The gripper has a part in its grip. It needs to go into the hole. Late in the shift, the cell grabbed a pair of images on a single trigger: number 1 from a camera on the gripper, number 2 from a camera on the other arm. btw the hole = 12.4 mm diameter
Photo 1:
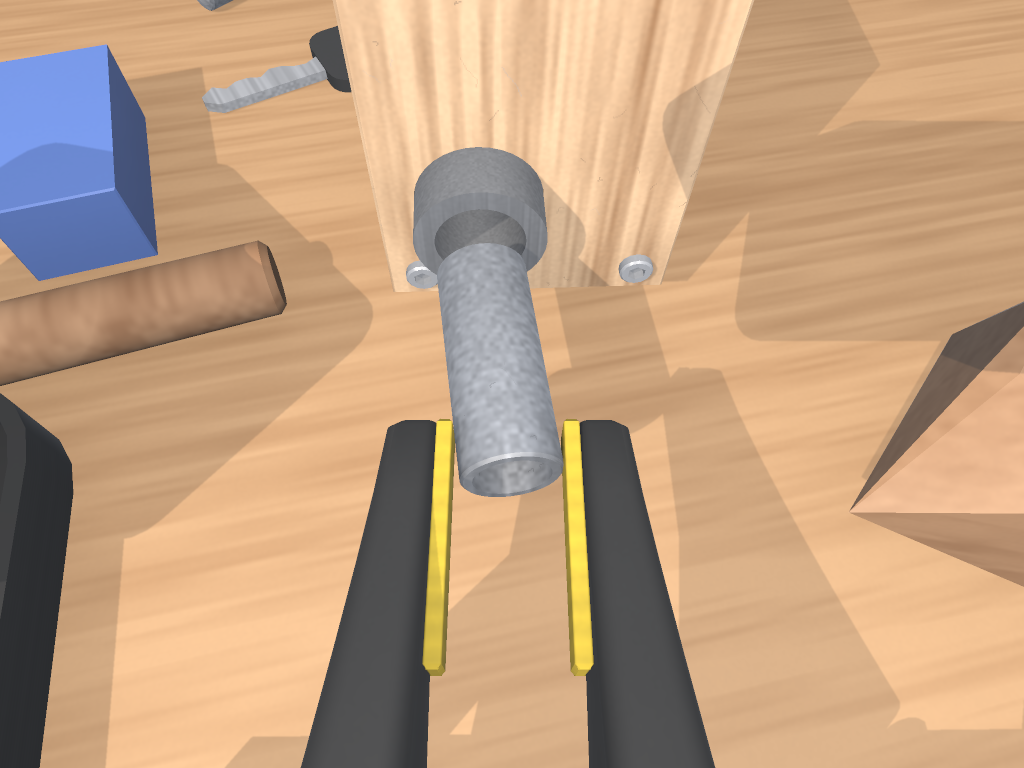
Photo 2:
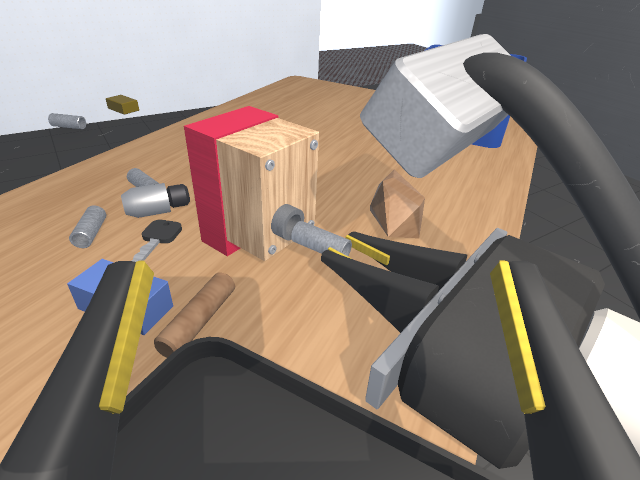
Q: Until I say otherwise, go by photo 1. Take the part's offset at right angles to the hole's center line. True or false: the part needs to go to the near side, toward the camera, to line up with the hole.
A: True

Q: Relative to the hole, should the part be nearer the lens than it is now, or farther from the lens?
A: Nearer

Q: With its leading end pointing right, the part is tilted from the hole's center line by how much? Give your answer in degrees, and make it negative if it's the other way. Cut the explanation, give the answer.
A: -5

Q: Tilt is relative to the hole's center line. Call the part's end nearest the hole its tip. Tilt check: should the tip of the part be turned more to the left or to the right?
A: right

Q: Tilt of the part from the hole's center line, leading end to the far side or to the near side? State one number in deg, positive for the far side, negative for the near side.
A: 0

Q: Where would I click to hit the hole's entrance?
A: [480, 242]

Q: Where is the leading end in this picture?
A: [481, 273]

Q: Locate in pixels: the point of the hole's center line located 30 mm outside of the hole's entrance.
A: [487, 443]

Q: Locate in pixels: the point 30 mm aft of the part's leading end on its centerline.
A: [512, 476]

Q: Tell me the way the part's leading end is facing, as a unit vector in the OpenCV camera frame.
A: [-0.14, -0.86, 0.49]

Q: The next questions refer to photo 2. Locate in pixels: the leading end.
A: [297, 231]

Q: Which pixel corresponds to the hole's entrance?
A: [293, 224]

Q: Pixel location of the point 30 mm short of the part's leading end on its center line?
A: [345, 251]

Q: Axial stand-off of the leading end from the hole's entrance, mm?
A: 3.1 mm

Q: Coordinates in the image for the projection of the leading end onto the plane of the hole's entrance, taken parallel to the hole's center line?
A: [293, 229]

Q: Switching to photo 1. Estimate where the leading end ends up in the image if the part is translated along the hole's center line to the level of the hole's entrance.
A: [481, 256]

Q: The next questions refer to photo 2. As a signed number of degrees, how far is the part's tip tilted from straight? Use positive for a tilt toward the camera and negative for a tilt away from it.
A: +4°

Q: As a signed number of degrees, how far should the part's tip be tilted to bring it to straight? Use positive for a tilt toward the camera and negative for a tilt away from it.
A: -4°
